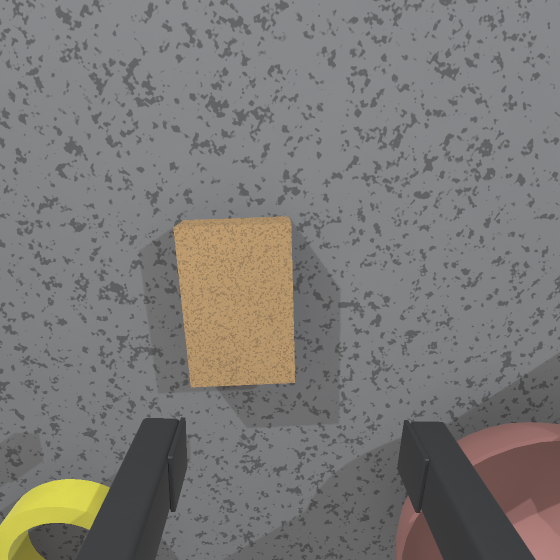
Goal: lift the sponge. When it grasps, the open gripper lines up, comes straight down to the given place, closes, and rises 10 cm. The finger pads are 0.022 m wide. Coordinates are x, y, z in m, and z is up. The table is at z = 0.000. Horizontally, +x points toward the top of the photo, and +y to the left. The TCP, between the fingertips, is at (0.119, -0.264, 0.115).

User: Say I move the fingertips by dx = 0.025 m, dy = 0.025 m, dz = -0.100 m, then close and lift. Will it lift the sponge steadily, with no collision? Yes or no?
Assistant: Yes

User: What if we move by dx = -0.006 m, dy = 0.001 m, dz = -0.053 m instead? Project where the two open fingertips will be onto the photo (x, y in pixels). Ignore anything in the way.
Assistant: (205, 379) and (363, 382)

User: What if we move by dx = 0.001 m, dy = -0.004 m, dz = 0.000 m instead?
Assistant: (198, 440) and (411, 442)

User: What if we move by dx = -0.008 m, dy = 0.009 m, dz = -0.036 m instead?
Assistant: (183, 404) and (354, 406)

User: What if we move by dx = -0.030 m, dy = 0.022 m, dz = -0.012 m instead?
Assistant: (143, 484) and (332, 485)

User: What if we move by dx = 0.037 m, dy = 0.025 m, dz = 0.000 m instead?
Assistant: (105, 351) and (337, 356)

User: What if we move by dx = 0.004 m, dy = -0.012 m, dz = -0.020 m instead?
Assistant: (224, 400) and (413, 402)

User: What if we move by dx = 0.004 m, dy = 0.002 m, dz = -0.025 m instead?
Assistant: (191, 395) and (377, 398)

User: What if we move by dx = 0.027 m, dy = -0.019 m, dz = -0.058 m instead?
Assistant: (246, 312) and (406, 316)
